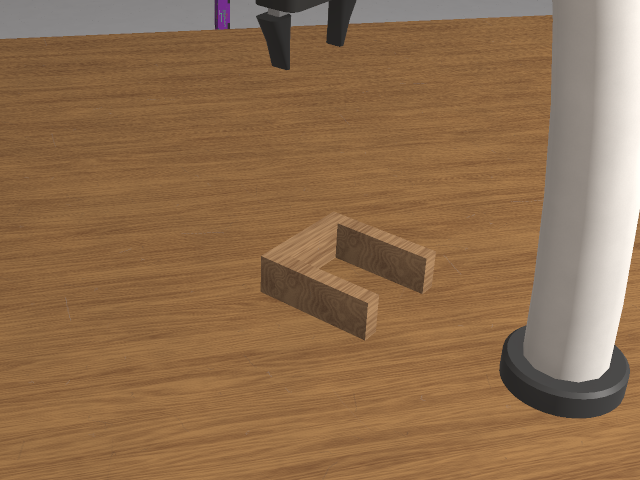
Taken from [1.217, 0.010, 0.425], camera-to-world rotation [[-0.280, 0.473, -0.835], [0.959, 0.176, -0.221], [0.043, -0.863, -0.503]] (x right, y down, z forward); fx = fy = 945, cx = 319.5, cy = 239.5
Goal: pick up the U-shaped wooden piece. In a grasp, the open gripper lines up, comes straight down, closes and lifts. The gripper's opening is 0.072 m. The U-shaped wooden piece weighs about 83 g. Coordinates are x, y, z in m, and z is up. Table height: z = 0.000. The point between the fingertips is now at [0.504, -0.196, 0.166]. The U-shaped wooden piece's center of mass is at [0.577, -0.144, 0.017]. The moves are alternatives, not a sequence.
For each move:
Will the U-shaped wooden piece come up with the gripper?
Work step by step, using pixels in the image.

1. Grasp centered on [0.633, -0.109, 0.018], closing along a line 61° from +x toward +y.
Open fingertips: [328, 291] and [397, 332]
Their height above the table: 0.018 m
Way in: a finger hits the U-shaped wooden piece at [321, 275].
Answer: No

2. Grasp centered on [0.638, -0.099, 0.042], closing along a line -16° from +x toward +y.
Open fingertips: [350, 313] and [397, 269]
Their height above the table: 0.042 m
Way in: clear.
Between the pads: nothing. They close 0.008 m short of it.
Answer: No

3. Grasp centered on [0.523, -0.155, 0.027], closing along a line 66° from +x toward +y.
Open fingertips: [310, 210] and [375, 238]
Their height above the table: 0.027 m
Way in: a finger hits the U-shaped wooden piece at [371, 234].
Answer: No
